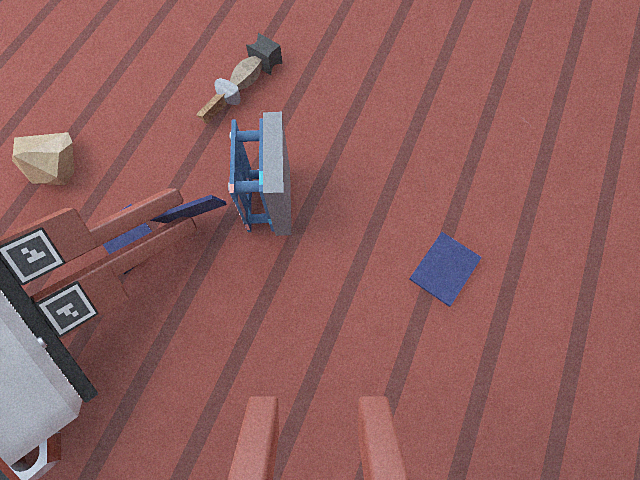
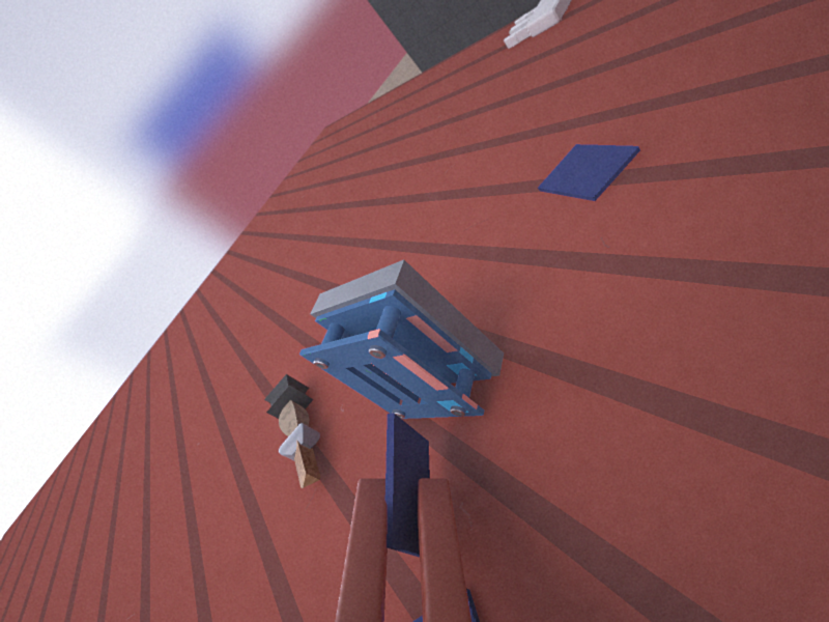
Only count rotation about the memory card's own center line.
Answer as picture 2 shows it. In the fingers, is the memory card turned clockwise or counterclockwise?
counterclockwise
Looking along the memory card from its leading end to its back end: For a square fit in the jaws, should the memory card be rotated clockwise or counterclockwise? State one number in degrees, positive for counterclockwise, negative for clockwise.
+25.5
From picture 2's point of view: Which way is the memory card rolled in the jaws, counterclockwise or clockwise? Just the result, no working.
counterclockwise
